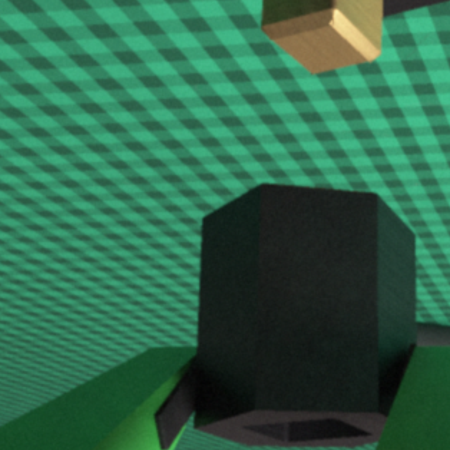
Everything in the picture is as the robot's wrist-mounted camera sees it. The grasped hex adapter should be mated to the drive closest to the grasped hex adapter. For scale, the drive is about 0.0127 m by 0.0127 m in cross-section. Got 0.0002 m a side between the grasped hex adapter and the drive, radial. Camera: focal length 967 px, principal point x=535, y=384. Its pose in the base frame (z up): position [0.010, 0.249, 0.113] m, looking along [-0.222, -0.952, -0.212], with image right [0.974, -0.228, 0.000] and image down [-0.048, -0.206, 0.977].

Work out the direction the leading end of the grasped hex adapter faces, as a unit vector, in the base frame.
[-0.04, -0.01, -1.00]
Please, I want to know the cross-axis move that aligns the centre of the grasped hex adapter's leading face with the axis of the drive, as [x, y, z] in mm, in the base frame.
[0.0, -0.1, 0.0]
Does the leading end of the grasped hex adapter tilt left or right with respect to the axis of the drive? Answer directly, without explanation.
left
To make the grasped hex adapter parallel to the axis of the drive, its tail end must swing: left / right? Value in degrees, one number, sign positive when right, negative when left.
-2
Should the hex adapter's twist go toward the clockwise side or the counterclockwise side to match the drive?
counterclockwise
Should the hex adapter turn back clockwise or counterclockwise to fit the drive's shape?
counterclockwise
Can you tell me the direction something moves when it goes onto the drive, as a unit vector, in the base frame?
[0.00, 0.00, -1.00]
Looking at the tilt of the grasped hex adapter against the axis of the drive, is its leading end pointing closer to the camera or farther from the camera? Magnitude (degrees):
farther, 1°
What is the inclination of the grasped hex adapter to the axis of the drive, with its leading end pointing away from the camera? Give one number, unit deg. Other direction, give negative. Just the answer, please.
1
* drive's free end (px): x=321, y=50
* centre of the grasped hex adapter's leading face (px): x=312, y=224
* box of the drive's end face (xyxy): [268, 23, 372, 75]
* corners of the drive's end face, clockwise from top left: x=268, y=39, x=332, y=23, x=372, y=61, x=311, y=75
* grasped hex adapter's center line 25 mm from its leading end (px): x=309, y=402
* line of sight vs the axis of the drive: 59°
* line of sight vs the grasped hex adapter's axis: 68°
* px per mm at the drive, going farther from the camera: 3.7
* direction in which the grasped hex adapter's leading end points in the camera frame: [-0.04, -0.97, 0.23]
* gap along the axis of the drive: 26 mm
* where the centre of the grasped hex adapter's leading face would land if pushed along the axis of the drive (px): x=321, y=50
